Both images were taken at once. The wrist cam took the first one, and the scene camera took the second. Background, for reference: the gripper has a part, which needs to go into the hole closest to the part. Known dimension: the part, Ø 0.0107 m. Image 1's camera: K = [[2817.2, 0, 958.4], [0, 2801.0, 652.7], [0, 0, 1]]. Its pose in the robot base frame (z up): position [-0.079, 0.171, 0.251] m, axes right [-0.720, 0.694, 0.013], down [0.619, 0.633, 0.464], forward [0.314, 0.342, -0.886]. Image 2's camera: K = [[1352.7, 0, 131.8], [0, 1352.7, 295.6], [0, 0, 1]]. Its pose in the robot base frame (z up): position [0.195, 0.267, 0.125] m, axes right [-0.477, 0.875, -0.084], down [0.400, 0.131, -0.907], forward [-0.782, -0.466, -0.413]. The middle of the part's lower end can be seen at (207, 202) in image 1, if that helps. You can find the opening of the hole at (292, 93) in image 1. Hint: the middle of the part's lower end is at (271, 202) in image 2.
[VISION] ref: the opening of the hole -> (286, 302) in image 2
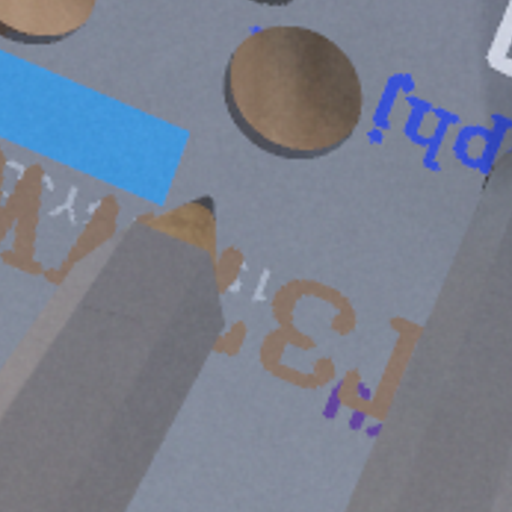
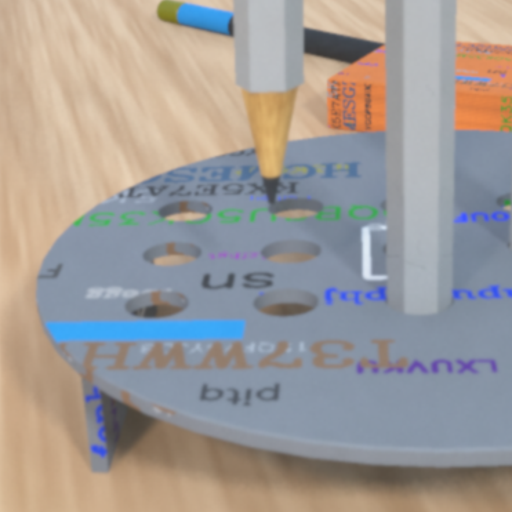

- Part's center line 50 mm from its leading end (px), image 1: (41, 470)
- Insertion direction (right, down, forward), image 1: [-0.01, -0.46, 0.89]
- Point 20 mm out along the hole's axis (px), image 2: (281, 192)
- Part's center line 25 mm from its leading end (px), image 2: (268, 50)
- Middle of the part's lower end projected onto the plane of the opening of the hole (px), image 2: (276, 311)
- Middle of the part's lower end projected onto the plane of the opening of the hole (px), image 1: (260, 125)
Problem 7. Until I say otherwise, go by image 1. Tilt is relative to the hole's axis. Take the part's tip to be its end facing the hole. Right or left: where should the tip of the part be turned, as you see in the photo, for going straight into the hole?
right
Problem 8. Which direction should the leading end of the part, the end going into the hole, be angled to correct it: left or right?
right
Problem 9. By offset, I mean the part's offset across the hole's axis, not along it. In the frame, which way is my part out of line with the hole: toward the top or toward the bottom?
bottom
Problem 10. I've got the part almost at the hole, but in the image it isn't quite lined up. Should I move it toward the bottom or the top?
top
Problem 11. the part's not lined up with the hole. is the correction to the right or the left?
to the right
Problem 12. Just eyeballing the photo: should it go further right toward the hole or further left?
It should go further right.
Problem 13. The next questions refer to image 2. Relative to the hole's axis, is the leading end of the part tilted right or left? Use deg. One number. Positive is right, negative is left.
-1
